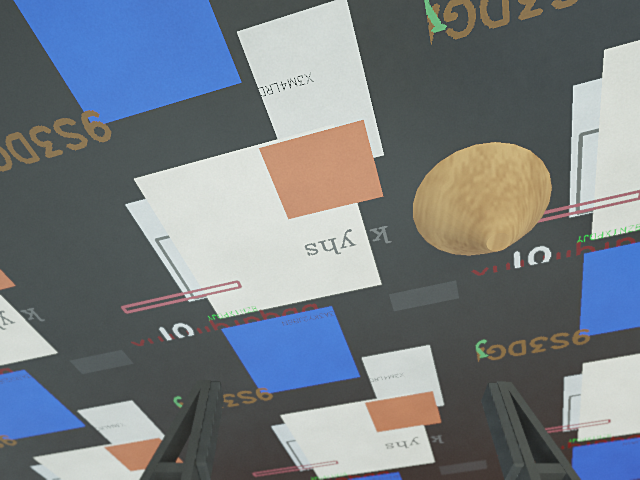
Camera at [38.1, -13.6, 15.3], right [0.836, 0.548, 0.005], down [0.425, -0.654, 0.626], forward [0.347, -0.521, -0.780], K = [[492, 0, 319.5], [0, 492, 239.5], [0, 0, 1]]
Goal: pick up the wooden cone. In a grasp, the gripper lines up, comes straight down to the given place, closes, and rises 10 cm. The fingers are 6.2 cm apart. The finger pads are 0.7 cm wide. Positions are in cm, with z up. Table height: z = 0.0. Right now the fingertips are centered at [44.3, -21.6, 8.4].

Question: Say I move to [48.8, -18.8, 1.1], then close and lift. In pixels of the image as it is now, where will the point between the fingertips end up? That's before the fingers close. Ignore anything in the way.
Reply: [491, 214]

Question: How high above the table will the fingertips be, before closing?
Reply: 1.1 cm

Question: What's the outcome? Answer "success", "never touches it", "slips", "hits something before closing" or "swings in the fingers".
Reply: slips
